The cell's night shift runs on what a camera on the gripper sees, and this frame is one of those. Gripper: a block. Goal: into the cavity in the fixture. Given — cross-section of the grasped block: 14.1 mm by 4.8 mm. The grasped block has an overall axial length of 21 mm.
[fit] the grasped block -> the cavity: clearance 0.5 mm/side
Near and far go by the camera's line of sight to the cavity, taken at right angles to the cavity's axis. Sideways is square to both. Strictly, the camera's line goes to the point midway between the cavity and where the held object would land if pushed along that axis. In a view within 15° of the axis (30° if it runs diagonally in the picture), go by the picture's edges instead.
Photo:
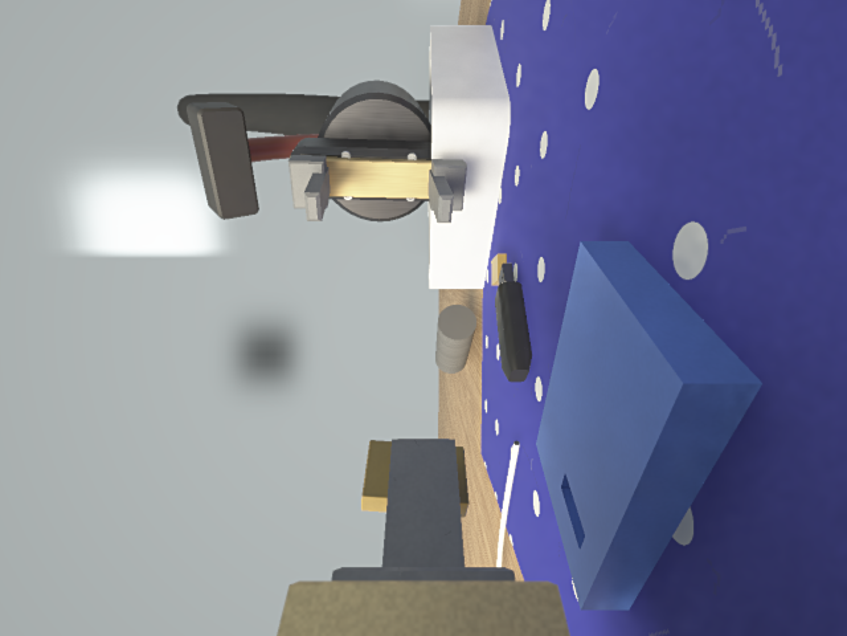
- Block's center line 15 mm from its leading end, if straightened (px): (393, 480)
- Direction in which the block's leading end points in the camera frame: [0.99, 0.09, 0.05]

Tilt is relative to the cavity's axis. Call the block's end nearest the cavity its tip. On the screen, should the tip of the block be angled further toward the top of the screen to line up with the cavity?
Yes
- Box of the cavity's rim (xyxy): [560, 472, 585, 550]

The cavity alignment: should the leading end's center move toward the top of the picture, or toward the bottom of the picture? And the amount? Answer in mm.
5.8 mm down

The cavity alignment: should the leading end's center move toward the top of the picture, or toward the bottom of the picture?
Down
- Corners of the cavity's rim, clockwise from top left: (565, 472), (585, 536), (579, 550), (560, 487)

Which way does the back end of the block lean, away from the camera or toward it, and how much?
Toward the camera, 5 degrees.

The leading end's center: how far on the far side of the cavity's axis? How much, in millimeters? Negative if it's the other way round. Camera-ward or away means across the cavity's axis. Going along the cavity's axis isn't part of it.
-6.6

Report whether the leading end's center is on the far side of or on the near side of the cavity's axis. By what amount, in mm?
6.6 mm to the near side

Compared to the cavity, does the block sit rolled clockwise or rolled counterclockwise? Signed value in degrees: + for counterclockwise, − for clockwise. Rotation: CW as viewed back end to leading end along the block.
1
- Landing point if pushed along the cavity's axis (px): (578, 480)
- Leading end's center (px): (464, 480)
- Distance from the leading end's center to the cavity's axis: 8.8 mm
